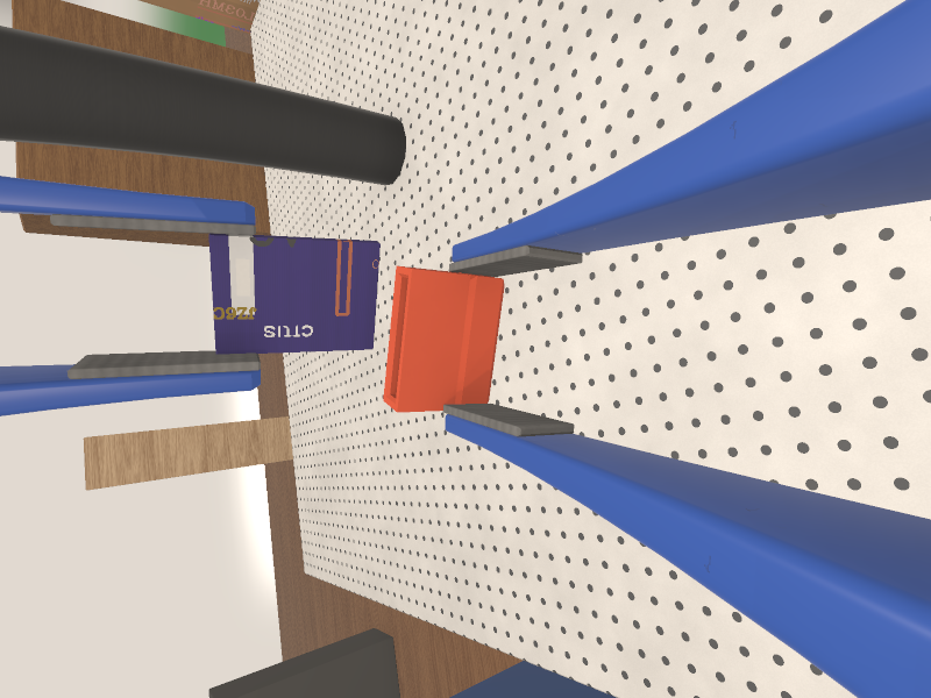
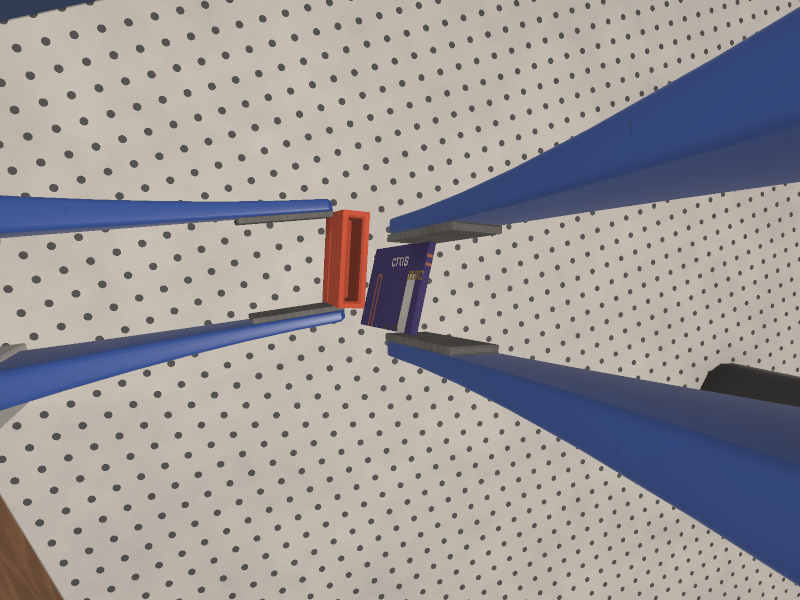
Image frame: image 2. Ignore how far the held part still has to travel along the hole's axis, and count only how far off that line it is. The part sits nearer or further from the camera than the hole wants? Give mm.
Further, 5.8 mm.
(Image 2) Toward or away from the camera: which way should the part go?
Toward the camera
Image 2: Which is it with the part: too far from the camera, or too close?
Too far from the camera, 5.8 mm.
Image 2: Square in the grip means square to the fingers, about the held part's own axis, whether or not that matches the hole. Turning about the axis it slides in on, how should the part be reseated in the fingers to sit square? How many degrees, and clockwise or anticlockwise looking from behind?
12 degrees anticlockwise
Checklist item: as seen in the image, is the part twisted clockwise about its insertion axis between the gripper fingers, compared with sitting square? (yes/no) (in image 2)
Yes
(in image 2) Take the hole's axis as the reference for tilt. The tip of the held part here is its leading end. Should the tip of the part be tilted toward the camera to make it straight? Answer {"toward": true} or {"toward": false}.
{"toward": false}
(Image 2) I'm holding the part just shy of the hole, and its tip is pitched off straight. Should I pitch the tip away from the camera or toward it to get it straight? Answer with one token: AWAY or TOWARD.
AWAY
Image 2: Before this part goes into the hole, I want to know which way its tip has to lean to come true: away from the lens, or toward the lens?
Away from the lens
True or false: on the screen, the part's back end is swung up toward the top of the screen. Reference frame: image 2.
True
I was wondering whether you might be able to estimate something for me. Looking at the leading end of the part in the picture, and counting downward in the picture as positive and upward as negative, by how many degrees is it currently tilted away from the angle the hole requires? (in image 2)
+5°
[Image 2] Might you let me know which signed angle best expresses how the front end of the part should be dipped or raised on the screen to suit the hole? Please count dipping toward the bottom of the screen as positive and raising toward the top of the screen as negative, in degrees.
-5°
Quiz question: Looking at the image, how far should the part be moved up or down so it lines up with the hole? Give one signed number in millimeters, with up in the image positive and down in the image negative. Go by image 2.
+7.5 mm
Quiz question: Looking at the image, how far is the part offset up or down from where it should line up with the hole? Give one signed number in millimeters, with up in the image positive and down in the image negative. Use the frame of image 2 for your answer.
-7.5 mm
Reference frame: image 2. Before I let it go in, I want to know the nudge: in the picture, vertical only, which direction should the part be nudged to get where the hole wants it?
Up
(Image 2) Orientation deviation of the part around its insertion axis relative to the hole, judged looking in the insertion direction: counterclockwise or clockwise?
clockwise
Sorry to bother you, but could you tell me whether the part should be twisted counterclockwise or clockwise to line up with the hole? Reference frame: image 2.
Counterclockwise
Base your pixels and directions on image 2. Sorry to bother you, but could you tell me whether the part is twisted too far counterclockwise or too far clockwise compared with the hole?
Clockwise
